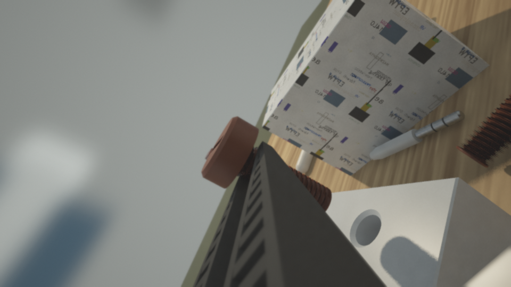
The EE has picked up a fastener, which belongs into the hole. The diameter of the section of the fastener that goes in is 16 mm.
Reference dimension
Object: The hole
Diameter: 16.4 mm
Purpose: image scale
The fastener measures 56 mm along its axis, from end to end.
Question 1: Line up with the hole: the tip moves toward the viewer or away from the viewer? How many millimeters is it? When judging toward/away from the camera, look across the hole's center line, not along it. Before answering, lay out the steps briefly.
Tip at (321, 203), hole at (364, 227)
Gap along the axis ≈ 26.3 mm
Pushed straight in, it lands at (364, 230)
Its miss has a component of 1.0 px toward the viewer
Scale that way ≈ 1.35 px/mm
Offset = 1.0 / 1.35 = 0.7 mm
Answer: away, 0.7 mm
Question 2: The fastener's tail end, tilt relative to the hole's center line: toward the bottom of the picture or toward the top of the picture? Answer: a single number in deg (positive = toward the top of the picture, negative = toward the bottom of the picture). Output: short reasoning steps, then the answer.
Tip at (321, 203)
50 mm back along its center line: (229, 151)
If it were straight, that would be at (232, 145)
The difference has a component of 6.8 px toward the bottom of the picture
At about 2.27 px/mm, that's 6.8 / 2.27 = 3.0 mm
Its tail end leans asin(3.0 / 50) = 3° that way, so its tip points toward the top of the picture
Answer: -3
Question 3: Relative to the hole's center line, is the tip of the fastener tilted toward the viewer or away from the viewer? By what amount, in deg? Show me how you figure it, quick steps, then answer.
If it were straight, the fastener would be seen about 63° from end-on
It's seen about 62° from end-on
Its tail end leans 63 - 62 = 1° toward the viewer, so its tip points away from the viewer
Answer: away, 1 deg
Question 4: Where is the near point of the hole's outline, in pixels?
(374, 234)
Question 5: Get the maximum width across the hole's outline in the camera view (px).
33 px
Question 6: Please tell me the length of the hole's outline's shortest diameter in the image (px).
22 px
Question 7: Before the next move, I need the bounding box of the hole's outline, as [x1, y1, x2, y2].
[352, 212, 378, 243]
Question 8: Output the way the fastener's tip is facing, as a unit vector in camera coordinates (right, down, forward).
[0.85, 0.49, 0.18]
